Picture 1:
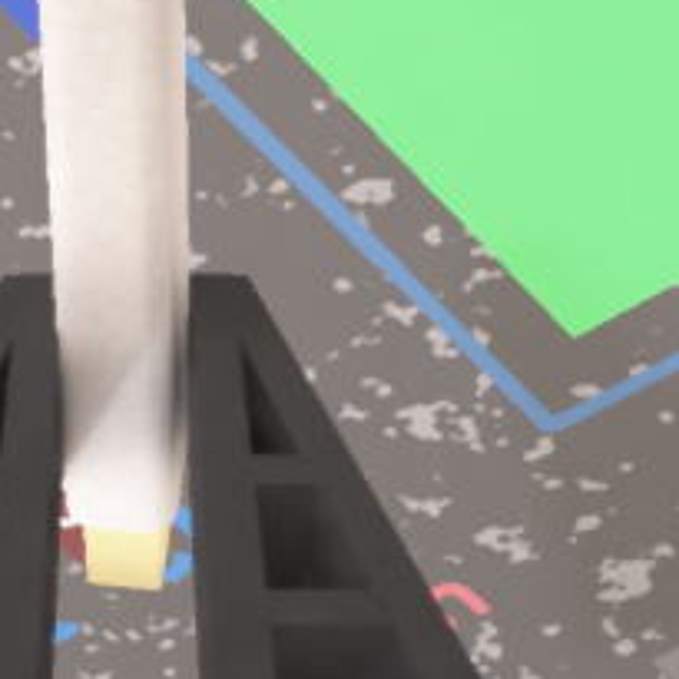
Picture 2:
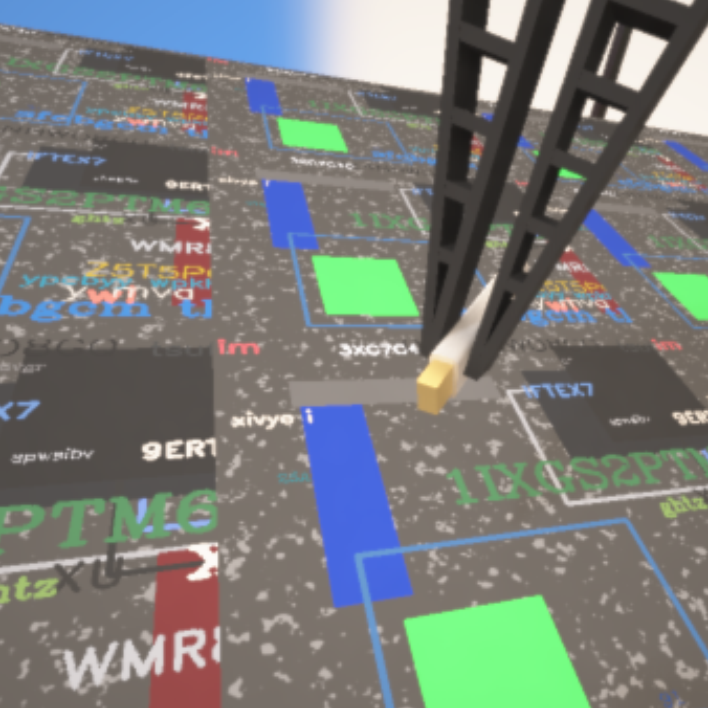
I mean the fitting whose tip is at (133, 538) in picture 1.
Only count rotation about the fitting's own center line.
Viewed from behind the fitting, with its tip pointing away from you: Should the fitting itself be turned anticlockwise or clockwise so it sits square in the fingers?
anticlockwise
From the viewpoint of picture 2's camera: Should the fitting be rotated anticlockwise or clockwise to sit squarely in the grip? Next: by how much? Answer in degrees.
clockwise, 8 deg
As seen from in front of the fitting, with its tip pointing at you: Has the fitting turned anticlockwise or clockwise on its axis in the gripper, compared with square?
anticlockwise
